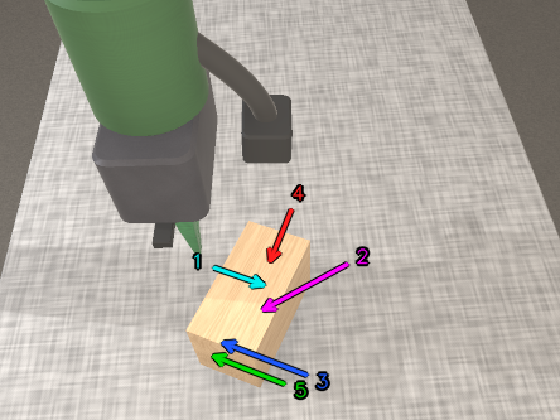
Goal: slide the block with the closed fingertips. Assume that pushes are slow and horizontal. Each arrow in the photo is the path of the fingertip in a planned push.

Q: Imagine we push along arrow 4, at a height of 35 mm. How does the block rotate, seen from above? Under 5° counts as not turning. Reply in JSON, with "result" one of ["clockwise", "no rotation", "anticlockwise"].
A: {"result": "no rotation"}
